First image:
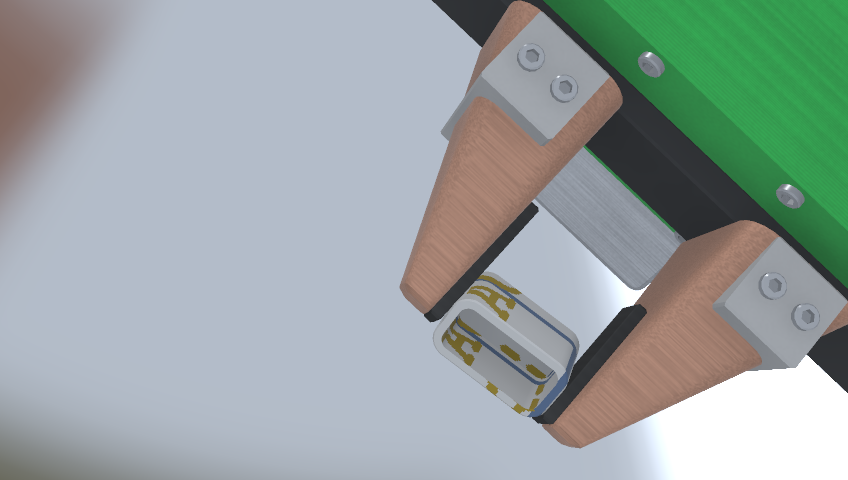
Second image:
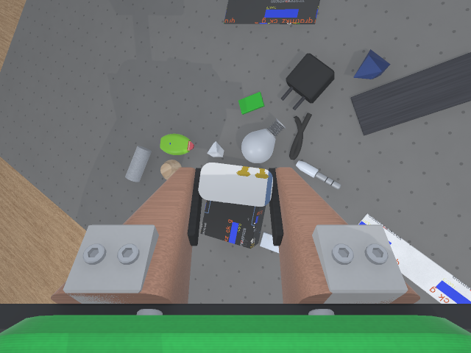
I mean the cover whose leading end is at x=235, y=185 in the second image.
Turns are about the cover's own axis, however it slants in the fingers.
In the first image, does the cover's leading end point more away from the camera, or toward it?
toward
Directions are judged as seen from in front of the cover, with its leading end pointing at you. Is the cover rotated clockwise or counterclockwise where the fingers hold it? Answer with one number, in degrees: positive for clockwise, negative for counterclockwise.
-7
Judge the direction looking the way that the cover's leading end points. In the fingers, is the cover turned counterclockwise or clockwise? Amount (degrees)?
clockwise, 7°
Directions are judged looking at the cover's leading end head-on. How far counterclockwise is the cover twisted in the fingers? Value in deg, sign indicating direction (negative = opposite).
7
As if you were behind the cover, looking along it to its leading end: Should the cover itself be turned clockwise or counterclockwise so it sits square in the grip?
counterclockwise
